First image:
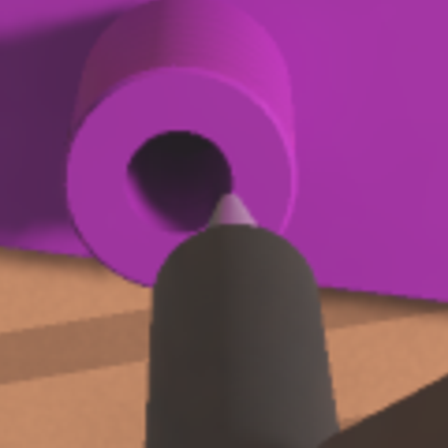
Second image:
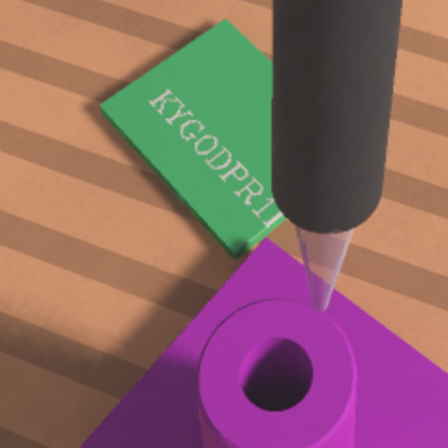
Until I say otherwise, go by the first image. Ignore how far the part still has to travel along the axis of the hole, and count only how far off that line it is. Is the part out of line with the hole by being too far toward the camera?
Yes

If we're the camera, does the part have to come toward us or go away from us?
away from us

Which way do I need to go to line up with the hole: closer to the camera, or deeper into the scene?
Deeper into the scene.

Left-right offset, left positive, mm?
-3.6 mm
